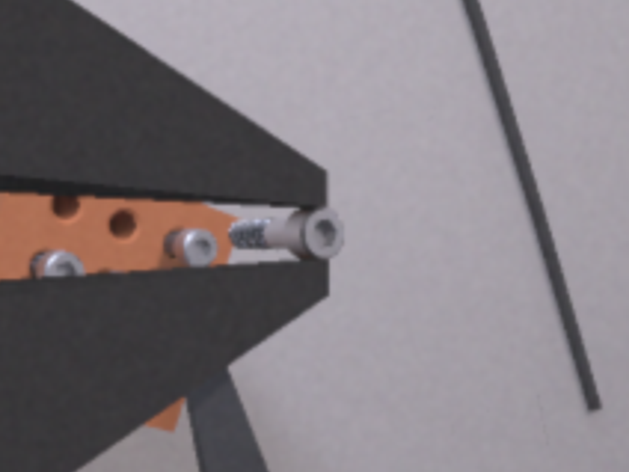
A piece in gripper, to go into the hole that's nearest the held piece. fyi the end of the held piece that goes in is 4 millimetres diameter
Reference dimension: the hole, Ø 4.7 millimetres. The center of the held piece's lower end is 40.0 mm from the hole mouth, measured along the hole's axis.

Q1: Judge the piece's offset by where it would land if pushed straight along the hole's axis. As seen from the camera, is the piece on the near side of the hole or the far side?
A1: near
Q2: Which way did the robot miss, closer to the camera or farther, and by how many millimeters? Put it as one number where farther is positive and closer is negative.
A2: -1.0 mm
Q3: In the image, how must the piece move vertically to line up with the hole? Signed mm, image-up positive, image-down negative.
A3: -1.0 mm
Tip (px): (241, 234)
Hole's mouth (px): (124, 225)
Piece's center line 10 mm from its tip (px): (281, 234)
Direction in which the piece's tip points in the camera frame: [-0.53, 0.01, 0.85]
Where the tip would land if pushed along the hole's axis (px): (119, 218)
